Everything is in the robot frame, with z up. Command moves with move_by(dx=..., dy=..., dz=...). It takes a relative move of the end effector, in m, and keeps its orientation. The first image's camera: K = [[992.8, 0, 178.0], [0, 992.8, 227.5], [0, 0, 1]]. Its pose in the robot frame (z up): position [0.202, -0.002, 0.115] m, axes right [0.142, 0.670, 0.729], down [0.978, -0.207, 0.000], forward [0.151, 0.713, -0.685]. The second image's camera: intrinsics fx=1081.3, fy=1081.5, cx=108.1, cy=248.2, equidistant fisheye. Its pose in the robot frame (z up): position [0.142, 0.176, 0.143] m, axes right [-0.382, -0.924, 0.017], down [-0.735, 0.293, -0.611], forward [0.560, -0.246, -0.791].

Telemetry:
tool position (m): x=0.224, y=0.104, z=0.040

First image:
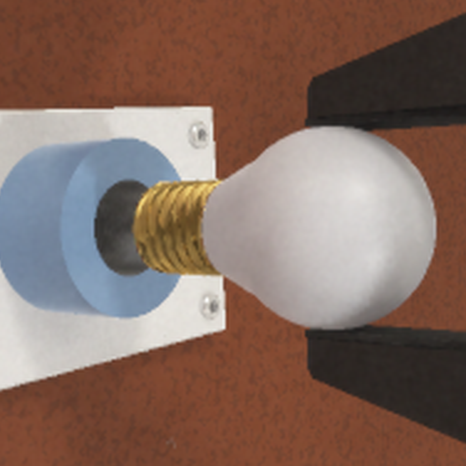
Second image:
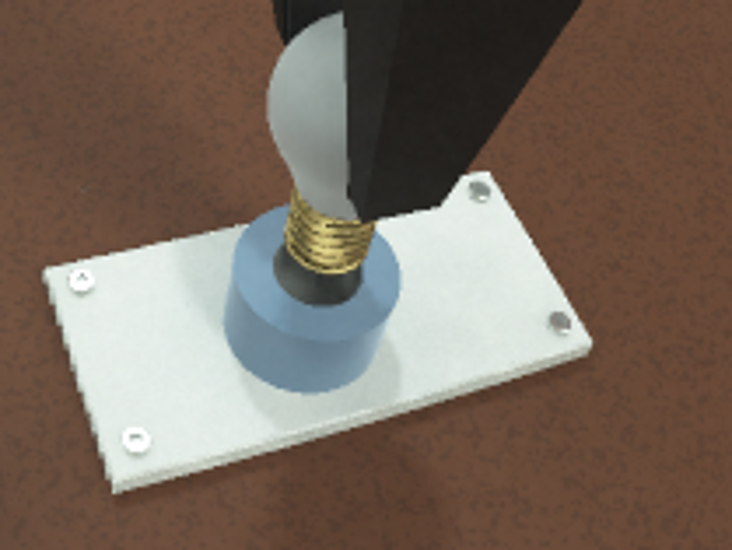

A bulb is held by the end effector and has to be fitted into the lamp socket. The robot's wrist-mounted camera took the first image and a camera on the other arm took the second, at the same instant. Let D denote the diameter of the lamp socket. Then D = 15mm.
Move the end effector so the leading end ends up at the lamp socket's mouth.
move_by(dx=0.000, dy=0.000, dz=-0.007)
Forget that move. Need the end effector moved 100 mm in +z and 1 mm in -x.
move_by(dx=-0.001, dy=0.000, dz=0.100)
